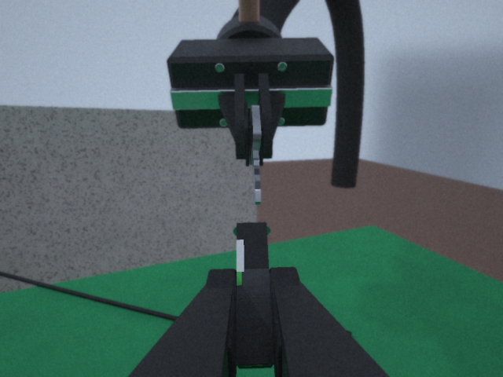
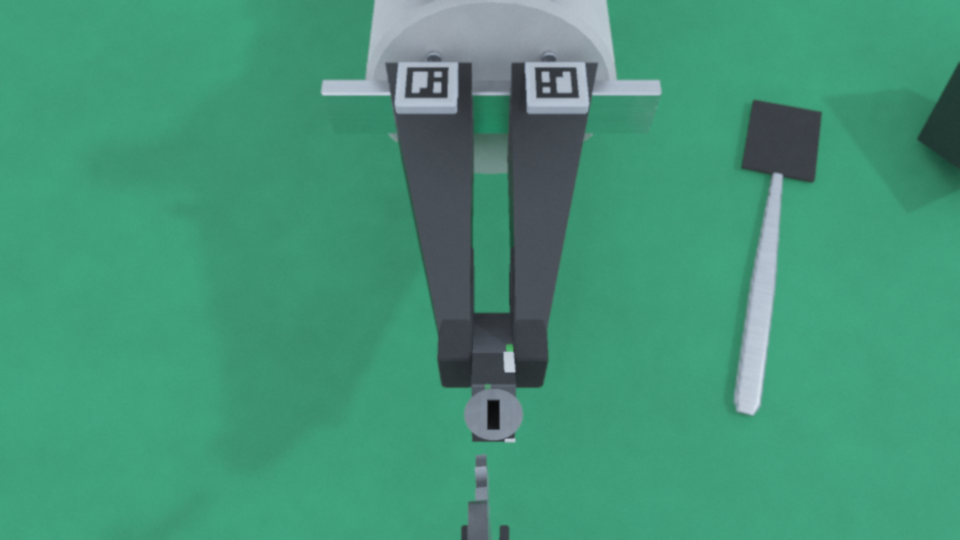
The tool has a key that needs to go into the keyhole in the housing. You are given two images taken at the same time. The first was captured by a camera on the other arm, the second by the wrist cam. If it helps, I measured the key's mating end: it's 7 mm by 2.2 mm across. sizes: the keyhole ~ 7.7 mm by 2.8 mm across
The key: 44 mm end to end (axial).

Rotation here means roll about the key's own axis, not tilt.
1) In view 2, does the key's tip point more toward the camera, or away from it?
Away
